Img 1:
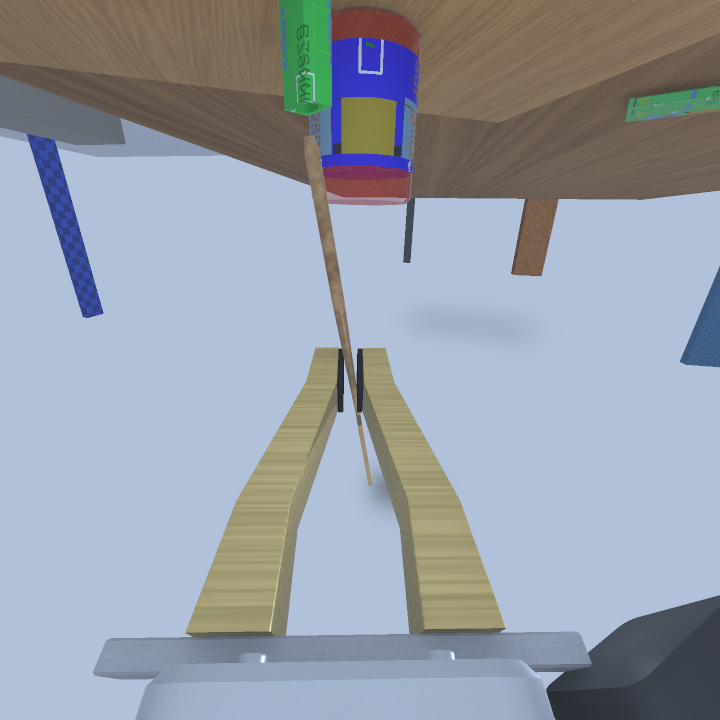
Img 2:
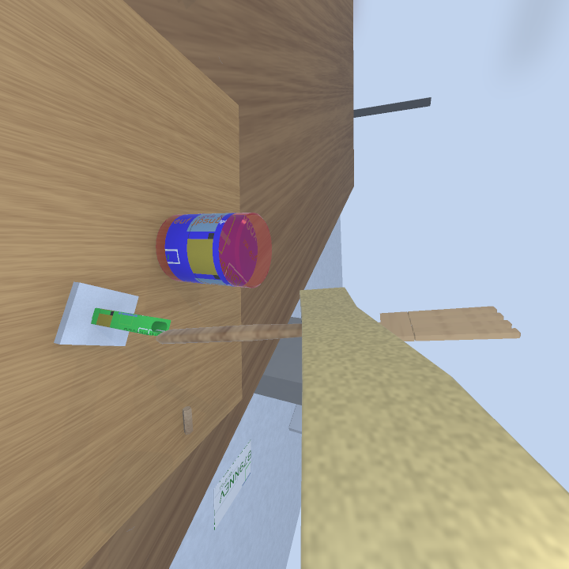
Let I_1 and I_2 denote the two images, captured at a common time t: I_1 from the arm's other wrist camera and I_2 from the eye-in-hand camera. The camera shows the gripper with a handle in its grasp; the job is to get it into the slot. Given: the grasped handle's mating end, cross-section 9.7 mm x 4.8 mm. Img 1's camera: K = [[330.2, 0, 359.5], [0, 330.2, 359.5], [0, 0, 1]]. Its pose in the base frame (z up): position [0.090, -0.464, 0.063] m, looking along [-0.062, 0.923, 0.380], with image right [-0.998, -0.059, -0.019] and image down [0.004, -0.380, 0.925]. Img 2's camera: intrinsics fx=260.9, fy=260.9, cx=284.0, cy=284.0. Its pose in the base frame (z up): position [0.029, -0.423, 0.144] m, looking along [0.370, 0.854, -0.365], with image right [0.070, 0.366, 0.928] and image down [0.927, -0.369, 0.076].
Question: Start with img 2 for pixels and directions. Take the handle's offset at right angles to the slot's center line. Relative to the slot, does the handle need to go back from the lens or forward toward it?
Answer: Back from the lens, 7 mm.
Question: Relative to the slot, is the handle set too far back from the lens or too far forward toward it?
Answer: Too far forward toward the lens, 7 mm.
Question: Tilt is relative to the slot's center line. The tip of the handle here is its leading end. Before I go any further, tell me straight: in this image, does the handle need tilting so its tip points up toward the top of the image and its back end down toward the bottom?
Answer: Yes
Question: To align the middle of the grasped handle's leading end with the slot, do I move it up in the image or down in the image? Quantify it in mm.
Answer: 5 mm up
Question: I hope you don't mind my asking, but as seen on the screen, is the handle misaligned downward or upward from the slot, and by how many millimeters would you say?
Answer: Downward, 5 mm
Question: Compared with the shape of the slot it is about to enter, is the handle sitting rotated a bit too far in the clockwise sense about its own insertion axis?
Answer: No
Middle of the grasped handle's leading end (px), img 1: (309, 137)
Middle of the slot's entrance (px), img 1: (307, 108)
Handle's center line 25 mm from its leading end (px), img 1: (324, 222)
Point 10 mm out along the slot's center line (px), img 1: (309, 144)
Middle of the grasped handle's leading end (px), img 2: (160, 336)
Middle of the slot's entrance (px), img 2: (159, 327)
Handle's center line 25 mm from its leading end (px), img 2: (199, 335)
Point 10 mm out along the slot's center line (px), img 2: (173, 329)
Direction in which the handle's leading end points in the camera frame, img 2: [-0.93, 0.11, 0.35]
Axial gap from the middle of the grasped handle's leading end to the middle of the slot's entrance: 10 mm
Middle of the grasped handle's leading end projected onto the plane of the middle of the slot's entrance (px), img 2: (146, 334)
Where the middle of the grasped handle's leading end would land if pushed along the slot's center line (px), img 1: (308, 99)
